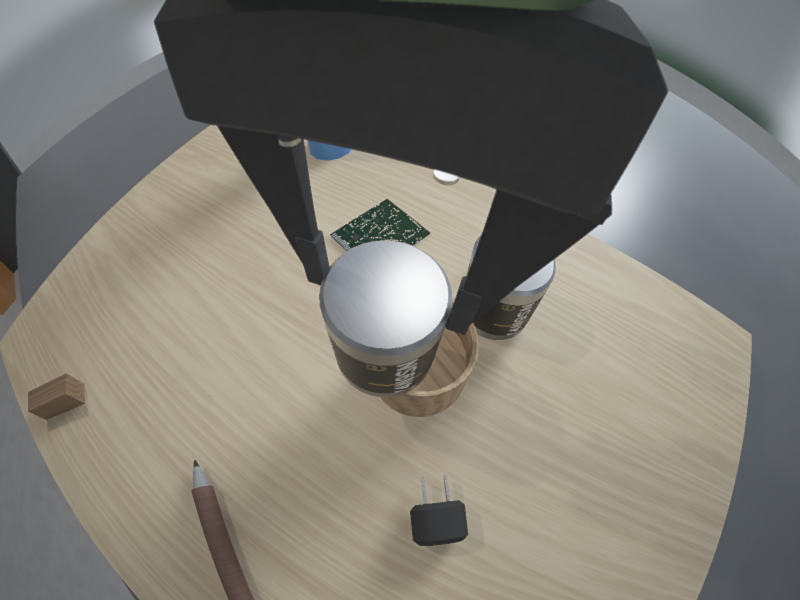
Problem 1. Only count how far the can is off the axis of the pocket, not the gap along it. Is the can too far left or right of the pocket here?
left

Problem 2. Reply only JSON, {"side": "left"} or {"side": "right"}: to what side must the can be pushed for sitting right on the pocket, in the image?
{"side": "right"}

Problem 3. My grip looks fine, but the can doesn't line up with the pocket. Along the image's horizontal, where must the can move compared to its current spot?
To the right of it.

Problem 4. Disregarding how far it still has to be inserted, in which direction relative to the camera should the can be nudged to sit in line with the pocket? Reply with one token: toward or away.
away

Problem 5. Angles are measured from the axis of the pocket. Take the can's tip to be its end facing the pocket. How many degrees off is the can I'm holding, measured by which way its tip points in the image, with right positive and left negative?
-2.9°

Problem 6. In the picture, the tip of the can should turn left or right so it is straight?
right

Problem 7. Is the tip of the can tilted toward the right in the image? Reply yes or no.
no
